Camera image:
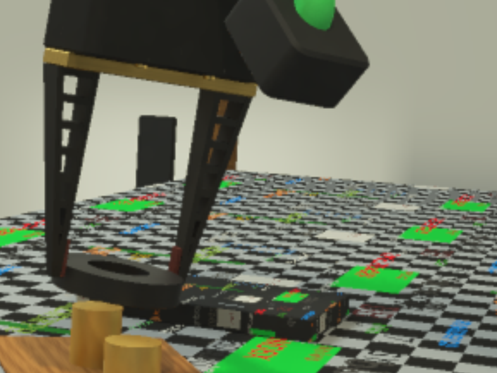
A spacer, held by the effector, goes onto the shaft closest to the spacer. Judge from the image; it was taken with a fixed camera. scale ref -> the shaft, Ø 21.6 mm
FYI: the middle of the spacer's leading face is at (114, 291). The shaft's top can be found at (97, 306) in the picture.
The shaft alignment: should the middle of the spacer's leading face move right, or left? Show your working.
Leading end at (114, 291), shaft at (97, 306)
Gap along the axis ≈ 9.3 mm
Pushed straight on, it lands at (113, 313)
Its miss has a component of 16.5 px right
Scale that way ≈ 2.38 px/mm
Offset = 16.5 / 2.38 = 6.9 mm
Answer: left
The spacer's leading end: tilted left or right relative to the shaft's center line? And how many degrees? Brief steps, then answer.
Leading end at (114, 291)
10 mm back along its center line: (118, 268)
If it were straight, that would be at (115, 267)
The difference has a component of 3.0 px right
At about 2.42 px/mm, that's 3.0 / 2.42 = 1.2 mm
Its tail end leans asin(1.2 / 10) = 7° that way, so its leading end points left
Answer: 7° left
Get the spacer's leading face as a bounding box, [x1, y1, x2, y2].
[50, 275, 178, 309]
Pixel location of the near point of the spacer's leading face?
(114, 304)
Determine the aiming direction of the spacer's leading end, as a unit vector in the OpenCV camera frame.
[-0.17, 0.98, 0.06]
